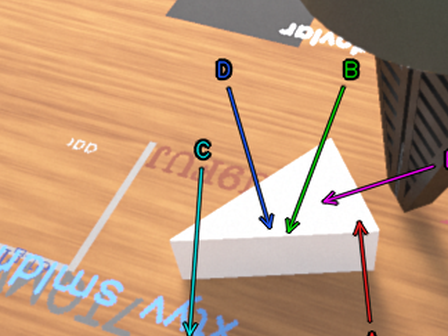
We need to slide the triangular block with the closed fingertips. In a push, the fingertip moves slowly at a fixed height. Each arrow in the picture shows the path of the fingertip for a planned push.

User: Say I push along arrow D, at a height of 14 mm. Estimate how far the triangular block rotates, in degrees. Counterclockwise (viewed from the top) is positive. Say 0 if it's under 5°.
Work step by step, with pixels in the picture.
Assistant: The push goes from (228, 88) to (269, 227).
In the picture, it goes mostly down.
The center of mass is at (296, 222). Projected to the push's height, it's at (295, 216).
The push's line passes left of the center of mass.
Pushing down, left of the center of mass, turns it counterclockwise.
Answer: 26
